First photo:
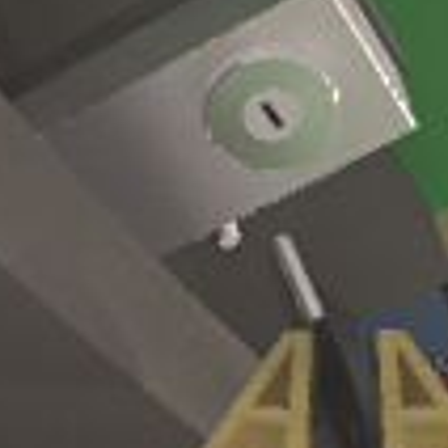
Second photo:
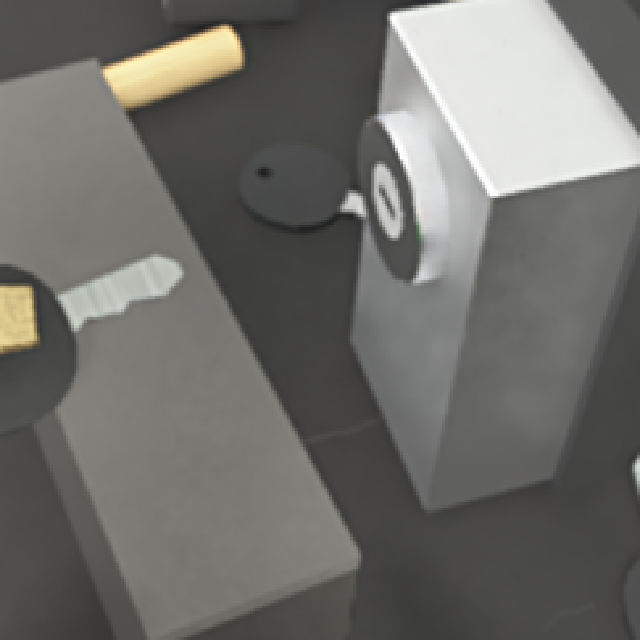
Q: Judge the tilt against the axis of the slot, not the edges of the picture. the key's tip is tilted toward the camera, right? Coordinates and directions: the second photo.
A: no

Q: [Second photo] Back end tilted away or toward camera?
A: toward

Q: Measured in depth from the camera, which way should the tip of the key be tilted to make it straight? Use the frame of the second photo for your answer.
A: Toward the camera

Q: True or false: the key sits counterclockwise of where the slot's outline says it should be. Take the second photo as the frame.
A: False.

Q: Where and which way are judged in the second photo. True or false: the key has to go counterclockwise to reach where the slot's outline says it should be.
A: True.

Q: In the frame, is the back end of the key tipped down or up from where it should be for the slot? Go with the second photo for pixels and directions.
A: down

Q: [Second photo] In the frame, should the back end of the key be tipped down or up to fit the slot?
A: up

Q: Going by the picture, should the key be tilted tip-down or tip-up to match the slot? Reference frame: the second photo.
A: tip-down

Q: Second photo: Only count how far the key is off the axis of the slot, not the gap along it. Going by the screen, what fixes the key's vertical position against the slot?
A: Bring it higher
